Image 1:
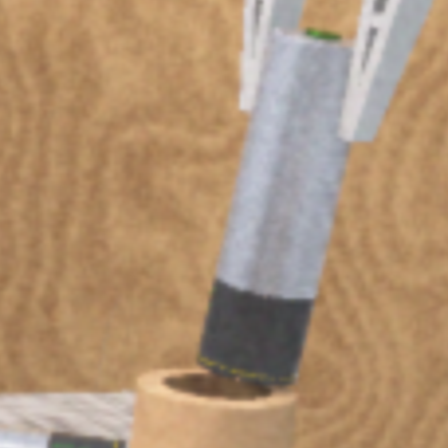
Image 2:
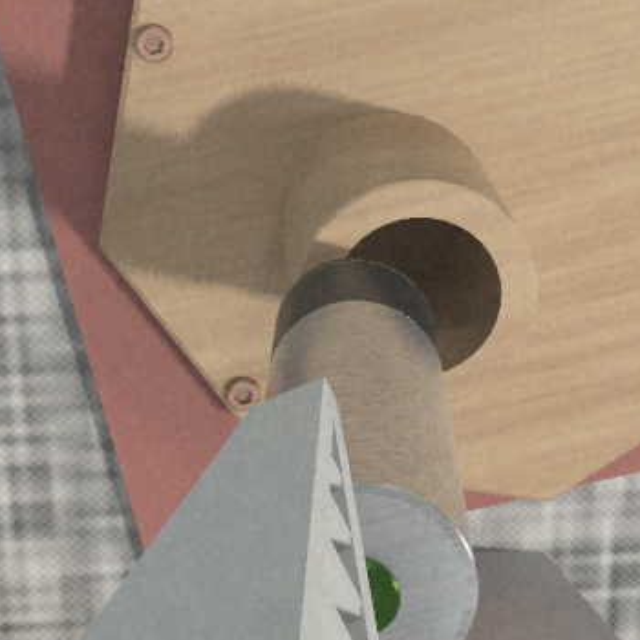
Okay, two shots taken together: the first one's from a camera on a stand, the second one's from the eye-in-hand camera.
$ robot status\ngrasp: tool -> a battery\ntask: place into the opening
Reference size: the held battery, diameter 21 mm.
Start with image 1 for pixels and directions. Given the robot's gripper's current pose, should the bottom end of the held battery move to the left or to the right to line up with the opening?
left
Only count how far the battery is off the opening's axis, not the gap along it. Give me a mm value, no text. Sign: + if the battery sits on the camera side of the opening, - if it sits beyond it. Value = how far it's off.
-7.5
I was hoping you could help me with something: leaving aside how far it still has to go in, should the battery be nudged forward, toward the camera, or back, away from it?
forward
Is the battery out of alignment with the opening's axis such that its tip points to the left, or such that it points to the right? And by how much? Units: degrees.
6° left
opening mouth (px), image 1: (217, 386)
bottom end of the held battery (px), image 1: (245, 372)
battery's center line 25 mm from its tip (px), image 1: (272, 255)
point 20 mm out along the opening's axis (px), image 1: (228, 291)
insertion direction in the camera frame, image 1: [-0.06, 0.96, 0.27]
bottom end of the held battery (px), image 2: (355, 333)
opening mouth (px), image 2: (417, 298)
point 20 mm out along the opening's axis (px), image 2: (438, 358)
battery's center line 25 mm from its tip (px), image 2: (355, 403)
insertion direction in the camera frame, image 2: [-0.10, -0.33, 0.94]
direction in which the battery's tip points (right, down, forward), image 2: [-0.01, -0.28, 0.96]
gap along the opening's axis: 2.1 mm
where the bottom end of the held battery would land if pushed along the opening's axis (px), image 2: (353, 327)
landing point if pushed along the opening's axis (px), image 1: (244, 381)
